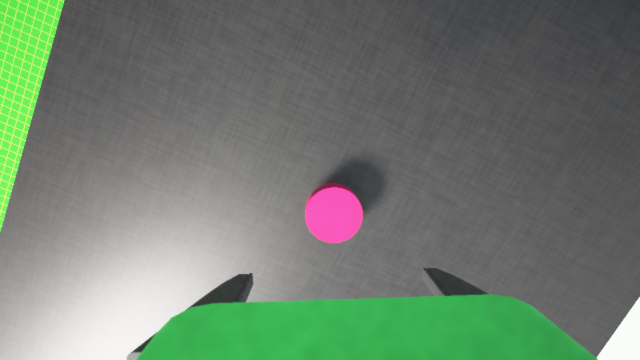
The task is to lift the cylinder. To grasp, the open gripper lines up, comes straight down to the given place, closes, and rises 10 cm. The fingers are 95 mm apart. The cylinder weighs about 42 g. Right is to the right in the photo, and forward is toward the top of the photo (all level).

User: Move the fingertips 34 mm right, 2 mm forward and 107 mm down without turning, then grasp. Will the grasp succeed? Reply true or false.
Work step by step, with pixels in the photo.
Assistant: Open fingertips: (314, 216) and (415, 213)
Their height above the table: 14 mm
Way in: a finger hits the cylinder at (313, 216).
Answer: false
